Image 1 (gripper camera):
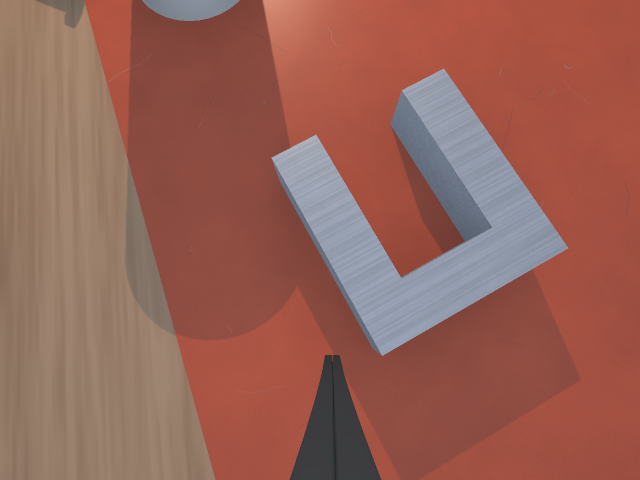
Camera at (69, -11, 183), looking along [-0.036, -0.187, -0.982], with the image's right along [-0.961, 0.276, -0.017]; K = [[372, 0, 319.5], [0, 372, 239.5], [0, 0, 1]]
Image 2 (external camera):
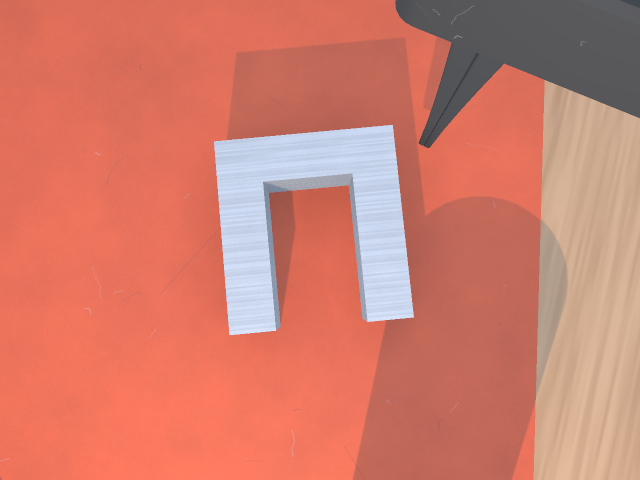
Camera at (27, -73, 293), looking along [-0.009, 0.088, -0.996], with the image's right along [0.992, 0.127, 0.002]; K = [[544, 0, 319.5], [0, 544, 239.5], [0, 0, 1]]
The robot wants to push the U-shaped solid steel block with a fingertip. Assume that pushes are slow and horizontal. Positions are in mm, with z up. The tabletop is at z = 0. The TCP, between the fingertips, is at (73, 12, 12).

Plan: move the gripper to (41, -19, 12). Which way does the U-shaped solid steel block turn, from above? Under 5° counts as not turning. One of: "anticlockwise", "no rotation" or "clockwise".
no rotation

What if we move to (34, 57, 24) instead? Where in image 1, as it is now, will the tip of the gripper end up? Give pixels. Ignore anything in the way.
(461, 459)

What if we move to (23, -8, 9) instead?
(424, 291)
